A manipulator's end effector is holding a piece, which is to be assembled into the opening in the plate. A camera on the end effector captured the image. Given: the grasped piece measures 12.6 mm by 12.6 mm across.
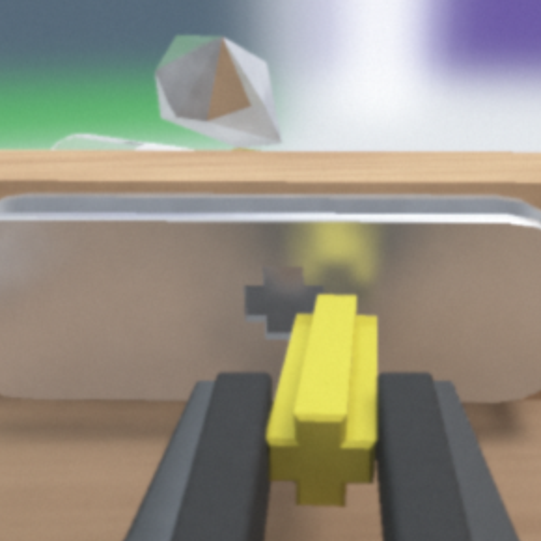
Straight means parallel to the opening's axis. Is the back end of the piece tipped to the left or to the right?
left
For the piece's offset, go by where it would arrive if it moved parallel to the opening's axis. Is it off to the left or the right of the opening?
right
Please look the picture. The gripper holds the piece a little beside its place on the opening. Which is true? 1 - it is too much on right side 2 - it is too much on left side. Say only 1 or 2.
1
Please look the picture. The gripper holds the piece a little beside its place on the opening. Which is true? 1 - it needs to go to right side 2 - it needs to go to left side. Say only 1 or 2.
2
